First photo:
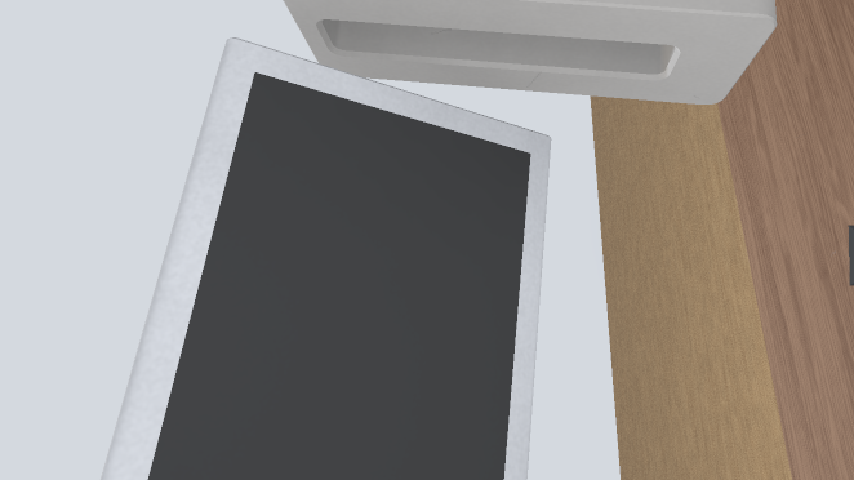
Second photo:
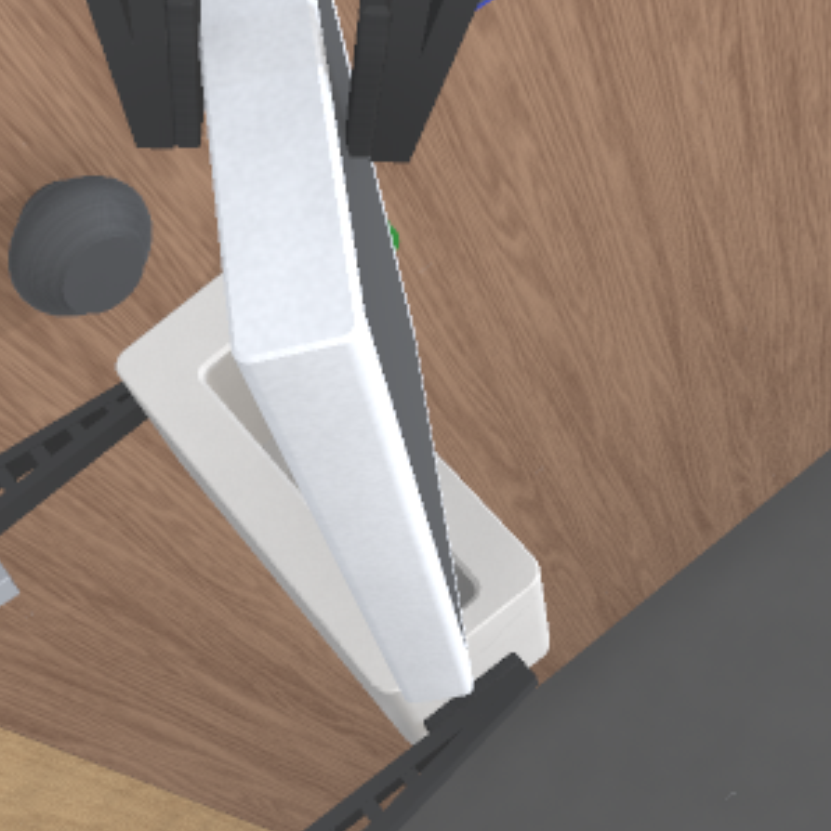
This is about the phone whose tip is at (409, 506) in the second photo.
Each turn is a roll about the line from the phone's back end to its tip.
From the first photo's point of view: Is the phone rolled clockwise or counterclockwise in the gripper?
counterclockwise
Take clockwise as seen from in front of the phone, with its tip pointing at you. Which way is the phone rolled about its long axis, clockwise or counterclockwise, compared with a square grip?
clockwise
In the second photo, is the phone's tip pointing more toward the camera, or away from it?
away
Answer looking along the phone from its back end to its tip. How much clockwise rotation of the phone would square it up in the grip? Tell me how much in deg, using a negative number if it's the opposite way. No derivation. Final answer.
10
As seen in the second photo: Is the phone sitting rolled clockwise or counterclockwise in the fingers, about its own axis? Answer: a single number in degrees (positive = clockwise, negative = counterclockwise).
-10
